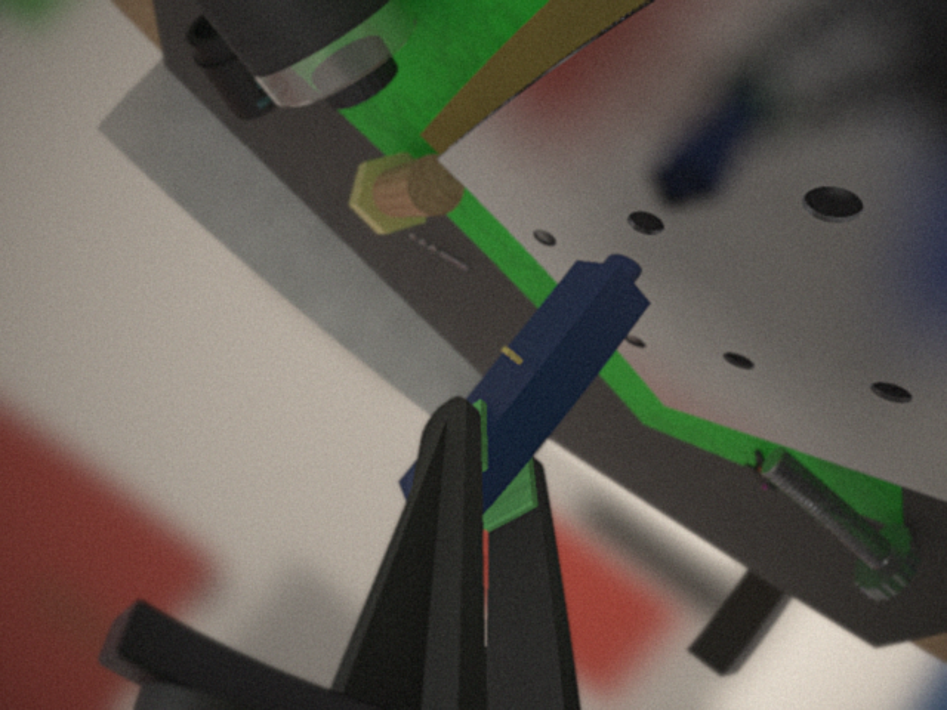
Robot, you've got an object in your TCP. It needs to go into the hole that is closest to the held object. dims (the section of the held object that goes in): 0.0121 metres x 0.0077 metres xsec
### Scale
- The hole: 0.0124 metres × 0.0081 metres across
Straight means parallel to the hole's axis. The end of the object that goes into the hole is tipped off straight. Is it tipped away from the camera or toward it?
toward
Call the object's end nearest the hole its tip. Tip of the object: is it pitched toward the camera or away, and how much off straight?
Toward, 6°
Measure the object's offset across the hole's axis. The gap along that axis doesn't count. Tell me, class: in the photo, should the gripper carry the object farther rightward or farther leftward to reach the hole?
It should carry it farther leftward.
